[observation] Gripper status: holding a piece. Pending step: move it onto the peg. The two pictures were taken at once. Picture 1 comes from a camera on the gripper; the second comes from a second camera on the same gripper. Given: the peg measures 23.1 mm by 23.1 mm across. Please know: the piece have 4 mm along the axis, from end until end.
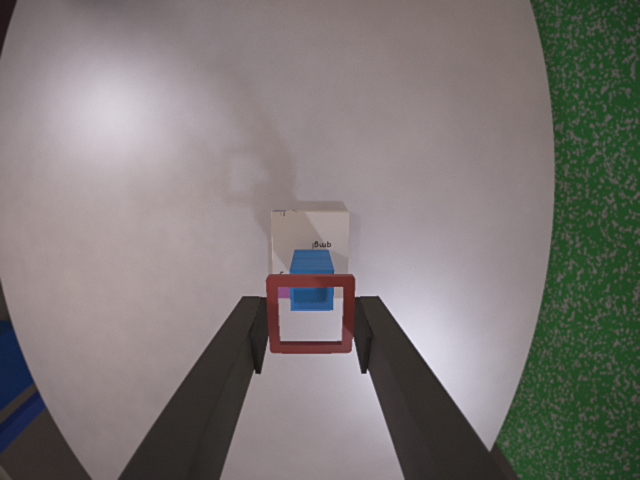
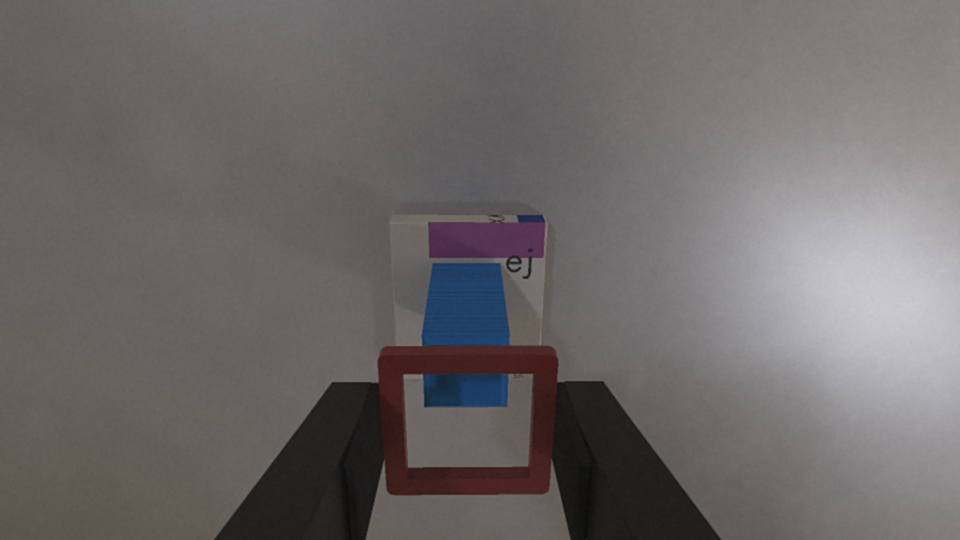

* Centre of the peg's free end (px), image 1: (311, 292)
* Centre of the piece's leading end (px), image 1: (310, 313)
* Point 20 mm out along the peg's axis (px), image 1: (312, 307)
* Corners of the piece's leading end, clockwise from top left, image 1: (266, 273), (354, 273), (350, 348), (271, 349)
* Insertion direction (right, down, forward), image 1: [-0.02, -0.18, 0.98]
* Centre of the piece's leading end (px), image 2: (468, 417)
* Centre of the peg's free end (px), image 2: (465, 375)
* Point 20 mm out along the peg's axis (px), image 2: (465, 423)
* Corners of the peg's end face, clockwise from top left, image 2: (428, 344), (502, 344), (500, 405), (430, 405)
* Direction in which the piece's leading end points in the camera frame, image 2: [-0.02, -0.39, 0.92]
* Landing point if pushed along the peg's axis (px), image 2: (468, 367)
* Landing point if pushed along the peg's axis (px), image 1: (310, 296)
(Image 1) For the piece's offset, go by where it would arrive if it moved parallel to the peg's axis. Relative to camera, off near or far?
Far
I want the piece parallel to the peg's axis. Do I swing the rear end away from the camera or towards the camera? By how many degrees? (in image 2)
0°
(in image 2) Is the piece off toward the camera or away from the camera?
toward the camera
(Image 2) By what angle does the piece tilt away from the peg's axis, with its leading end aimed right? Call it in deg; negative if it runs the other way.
0
